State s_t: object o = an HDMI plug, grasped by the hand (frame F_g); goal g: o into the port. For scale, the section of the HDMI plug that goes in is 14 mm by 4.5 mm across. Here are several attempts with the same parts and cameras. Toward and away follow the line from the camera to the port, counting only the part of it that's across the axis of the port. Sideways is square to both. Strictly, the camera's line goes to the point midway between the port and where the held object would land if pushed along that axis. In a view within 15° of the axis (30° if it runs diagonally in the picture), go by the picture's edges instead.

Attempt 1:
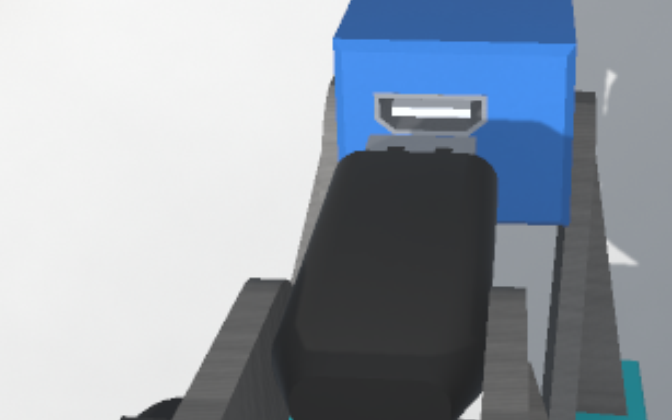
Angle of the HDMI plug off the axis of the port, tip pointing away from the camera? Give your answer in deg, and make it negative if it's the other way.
0.0

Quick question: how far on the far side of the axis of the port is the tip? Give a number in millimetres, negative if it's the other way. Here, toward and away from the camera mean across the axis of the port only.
0.0
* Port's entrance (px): (430, 114)
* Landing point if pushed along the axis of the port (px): (430, 114)
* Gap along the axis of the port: 10.8 mm

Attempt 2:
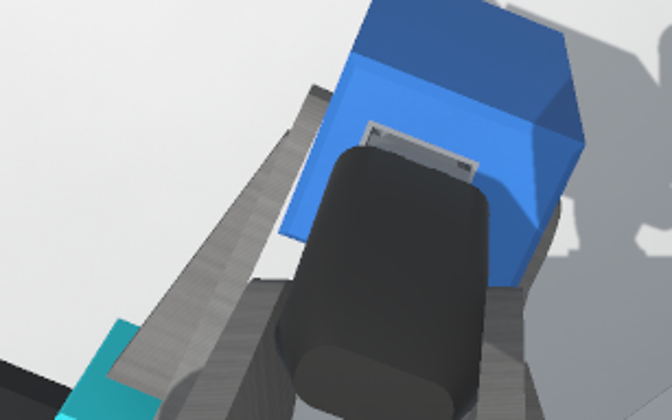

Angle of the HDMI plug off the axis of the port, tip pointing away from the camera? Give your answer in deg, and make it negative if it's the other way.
-0.1

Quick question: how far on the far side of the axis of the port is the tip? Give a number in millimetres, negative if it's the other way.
0.0
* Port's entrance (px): (416, 161)
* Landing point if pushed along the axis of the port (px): (415, 161)
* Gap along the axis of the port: 1.5 mm

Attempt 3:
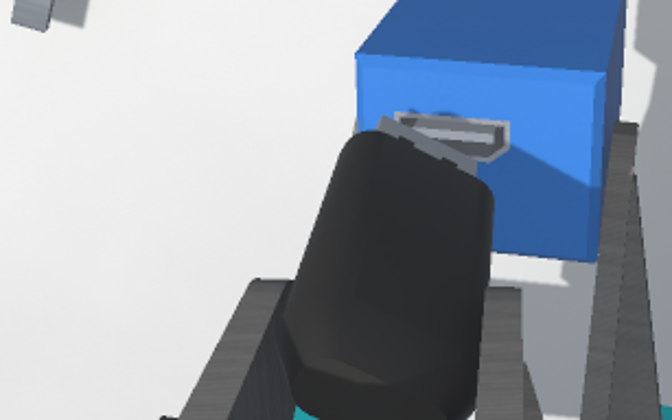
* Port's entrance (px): (451, 137)
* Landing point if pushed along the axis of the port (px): (431, 134)
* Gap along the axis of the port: 4.8 mm

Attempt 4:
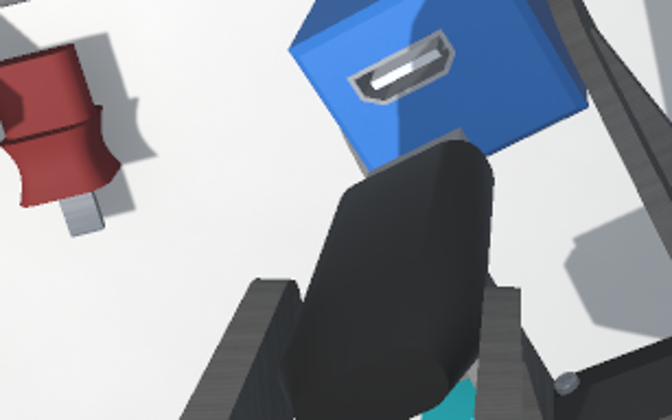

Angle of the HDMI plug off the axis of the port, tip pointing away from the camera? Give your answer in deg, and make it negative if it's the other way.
+3.2

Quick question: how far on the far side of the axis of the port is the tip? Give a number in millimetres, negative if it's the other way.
+5.4
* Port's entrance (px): (405, 71)
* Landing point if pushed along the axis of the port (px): (432, 113)
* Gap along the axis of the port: 15.3 mm

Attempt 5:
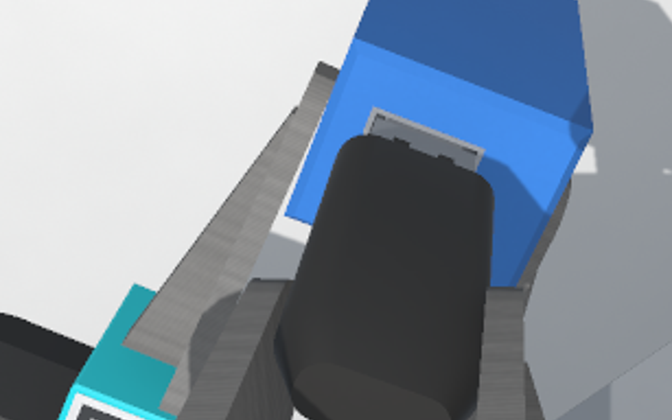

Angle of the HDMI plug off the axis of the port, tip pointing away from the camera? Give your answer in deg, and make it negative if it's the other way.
0.0

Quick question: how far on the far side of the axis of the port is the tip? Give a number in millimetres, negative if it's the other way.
-0.2
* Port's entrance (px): (421, 147)
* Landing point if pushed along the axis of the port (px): (421, 146)
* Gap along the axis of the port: 0.8 mm

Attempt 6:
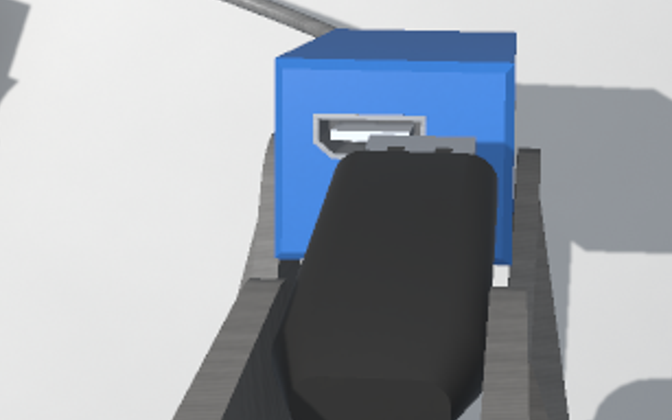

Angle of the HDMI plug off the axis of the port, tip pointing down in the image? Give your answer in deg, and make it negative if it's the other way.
-16.4

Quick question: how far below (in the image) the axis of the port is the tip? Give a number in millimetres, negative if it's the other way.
+0.2
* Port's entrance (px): (369, 137)
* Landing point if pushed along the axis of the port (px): (428, 139)

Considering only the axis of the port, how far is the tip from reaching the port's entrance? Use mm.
Hard to tell when looking along the axis: probably 0 to 15 mm. A side view would settle it.

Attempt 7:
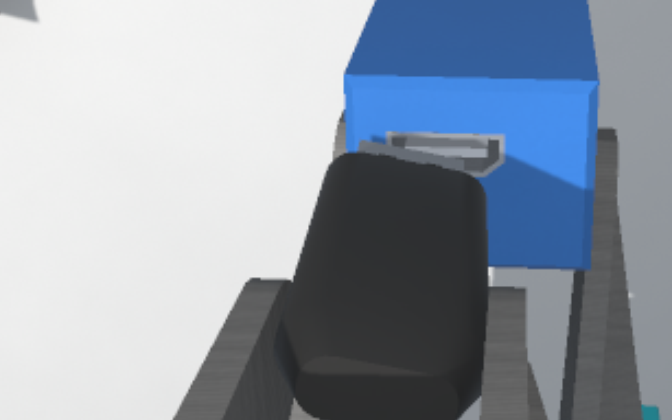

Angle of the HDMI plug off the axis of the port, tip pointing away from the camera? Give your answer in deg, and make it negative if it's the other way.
+3.2

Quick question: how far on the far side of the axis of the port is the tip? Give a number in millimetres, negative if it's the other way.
+1.1
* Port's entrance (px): (445, 154)
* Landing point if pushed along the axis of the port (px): (411, 155)
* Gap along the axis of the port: 2.5 mm

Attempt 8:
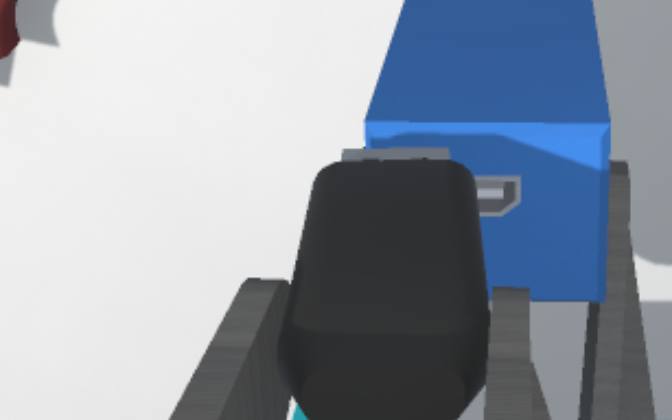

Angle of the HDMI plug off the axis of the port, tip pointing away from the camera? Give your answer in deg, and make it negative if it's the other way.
+4.3

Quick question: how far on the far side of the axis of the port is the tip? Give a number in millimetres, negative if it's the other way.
-6.3
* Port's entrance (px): (463, 196)
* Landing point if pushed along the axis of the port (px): (401, 143)
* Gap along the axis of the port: 5.6 mm
